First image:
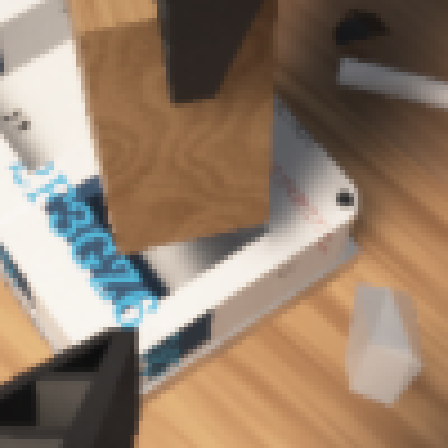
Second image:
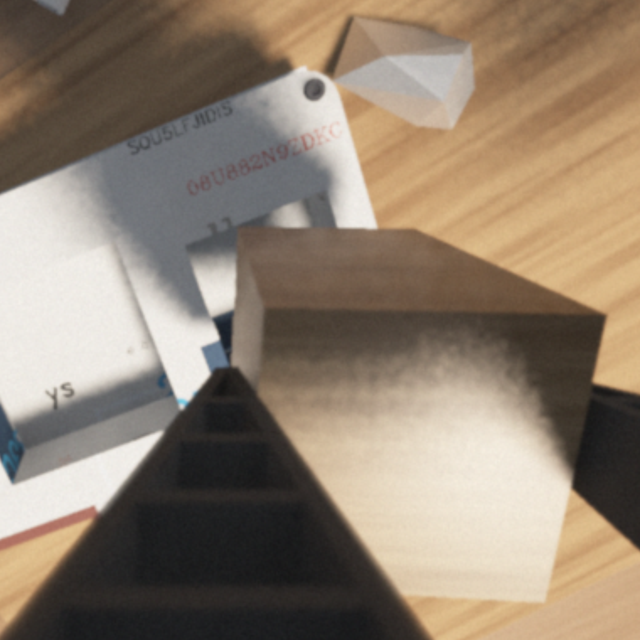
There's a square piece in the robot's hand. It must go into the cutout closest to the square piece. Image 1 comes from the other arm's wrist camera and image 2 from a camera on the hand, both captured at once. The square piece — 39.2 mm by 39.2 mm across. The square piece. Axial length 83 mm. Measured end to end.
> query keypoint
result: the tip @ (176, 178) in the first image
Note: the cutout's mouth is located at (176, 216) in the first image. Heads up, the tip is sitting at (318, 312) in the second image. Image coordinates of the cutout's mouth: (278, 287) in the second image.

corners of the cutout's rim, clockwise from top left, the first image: (82, 201), (193, 136), (271, 231), (158, 302)
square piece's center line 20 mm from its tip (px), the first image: (172, 133)
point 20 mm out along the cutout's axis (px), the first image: (176, 181)
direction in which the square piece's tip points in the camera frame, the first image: [0.01, 0.43, 0.90]
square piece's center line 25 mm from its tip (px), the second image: (335, 340)
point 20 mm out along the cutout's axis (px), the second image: (293, 300)
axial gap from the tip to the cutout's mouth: 28.7 mm
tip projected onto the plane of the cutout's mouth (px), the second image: (292, 291)
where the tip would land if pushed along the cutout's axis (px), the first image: (175, 228)

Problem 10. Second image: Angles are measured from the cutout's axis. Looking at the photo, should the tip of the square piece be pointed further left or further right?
It should be pointed further left.

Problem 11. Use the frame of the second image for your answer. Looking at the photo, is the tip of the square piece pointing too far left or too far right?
It's pointing too far right.

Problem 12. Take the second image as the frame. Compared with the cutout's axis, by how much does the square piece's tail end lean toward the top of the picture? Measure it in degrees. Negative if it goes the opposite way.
-2

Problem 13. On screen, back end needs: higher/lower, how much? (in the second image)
Higher, 2°

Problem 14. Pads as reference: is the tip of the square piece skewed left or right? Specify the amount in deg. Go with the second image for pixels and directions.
6° right

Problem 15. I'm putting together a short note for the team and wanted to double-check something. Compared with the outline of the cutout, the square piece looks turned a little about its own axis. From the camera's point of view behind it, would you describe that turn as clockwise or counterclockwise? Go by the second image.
Clockwise

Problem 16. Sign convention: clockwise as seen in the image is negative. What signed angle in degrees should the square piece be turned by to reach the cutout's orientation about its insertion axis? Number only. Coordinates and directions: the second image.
21

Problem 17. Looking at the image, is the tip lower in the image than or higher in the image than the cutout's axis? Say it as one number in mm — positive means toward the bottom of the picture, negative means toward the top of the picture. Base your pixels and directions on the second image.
1.1
